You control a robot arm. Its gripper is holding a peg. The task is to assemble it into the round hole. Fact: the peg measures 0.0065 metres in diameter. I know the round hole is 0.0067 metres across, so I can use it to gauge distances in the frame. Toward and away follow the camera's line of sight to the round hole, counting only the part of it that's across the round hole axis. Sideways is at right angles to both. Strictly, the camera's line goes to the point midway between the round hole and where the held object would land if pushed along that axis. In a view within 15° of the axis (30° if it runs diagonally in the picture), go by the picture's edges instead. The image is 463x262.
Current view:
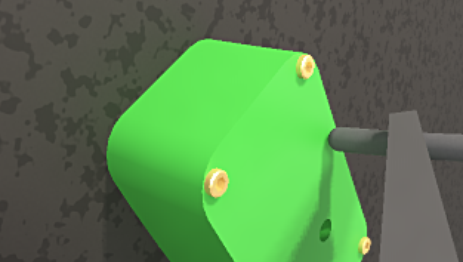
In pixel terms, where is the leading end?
[329, 138]
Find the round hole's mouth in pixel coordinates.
[325, 230]
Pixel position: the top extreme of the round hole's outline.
[328, 219]
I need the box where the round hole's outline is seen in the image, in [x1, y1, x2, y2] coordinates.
[319, 219, 331, 242]
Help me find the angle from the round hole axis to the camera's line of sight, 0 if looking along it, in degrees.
65
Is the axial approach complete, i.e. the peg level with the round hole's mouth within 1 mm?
Yes
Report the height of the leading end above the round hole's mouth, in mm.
0.2
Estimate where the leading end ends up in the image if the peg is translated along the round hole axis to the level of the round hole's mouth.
[329, 138]
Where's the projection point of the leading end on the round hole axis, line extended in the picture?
[326, 230]
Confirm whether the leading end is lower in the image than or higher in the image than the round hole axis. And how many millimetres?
24.8 mm higher
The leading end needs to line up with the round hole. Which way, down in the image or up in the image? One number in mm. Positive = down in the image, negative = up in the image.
24.8
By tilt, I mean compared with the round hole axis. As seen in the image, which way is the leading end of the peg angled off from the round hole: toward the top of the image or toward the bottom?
bottom
